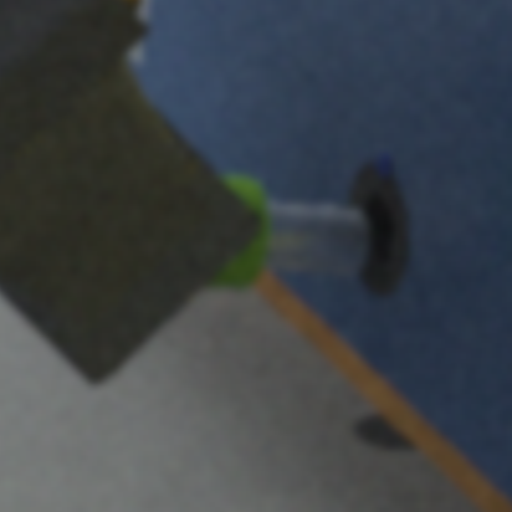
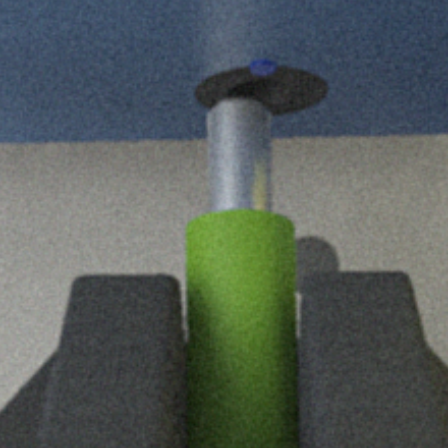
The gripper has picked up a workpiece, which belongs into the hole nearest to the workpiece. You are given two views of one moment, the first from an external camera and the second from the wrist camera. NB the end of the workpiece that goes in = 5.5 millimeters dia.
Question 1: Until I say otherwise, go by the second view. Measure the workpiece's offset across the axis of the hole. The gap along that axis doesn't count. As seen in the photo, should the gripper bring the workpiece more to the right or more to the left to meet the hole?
It should bring it more to the right.

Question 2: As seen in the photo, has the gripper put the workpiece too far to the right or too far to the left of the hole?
It has put it too far to the left.

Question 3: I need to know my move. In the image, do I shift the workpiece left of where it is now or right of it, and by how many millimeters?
Right of it, 2 mm

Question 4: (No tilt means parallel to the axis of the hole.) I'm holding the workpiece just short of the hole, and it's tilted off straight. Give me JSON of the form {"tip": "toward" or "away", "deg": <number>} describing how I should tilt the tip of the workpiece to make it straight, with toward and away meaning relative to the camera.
{"tip": "toward", "deg": 7.7}

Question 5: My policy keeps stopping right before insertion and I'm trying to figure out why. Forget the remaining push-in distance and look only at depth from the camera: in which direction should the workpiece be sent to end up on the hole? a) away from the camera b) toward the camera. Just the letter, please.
b
